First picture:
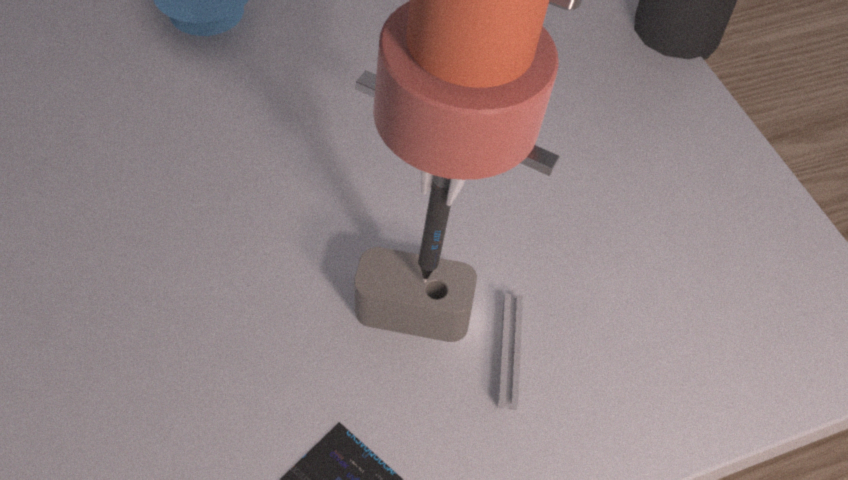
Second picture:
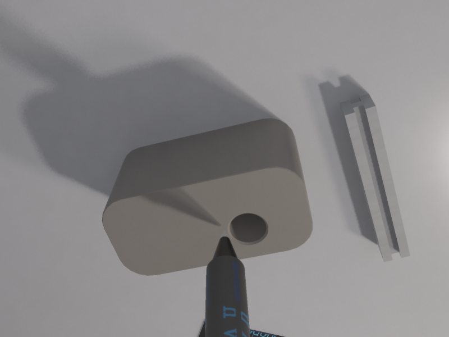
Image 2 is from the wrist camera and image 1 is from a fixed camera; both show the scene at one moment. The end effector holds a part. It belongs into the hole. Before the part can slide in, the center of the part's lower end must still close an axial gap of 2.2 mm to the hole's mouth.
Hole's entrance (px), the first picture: [436, 289]
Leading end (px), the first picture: [424, 281]
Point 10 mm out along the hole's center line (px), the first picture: [437, 281]
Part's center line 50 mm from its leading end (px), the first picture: [433, 235]
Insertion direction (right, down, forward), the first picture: [-0.05, 0.58, 0.81]
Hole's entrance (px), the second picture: [247, 229]
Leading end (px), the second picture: [224, 231]
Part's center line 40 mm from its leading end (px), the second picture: [226, 310]
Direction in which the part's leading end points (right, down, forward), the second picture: [-0.02, -0.49, 0.87]
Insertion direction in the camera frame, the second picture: [0.03, -0.52, 0.85]
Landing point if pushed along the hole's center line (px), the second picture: [224, 228]
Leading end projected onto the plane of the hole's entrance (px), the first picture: [424, 283]

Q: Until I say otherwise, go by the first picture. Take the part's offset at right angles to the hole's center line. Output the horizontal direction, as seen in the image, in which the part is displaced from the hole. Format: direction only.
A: left

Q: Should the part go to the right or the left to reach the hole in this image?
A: The right

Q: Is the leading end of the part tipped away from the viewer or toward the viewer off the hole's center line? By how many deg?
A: Toward, 1°

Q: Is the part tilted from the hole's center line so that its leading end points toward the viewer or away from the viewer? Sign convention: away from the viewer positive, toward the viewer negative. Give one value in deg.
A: -1

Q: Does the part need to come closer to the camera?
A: Yes.

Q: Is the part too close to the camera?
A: No.
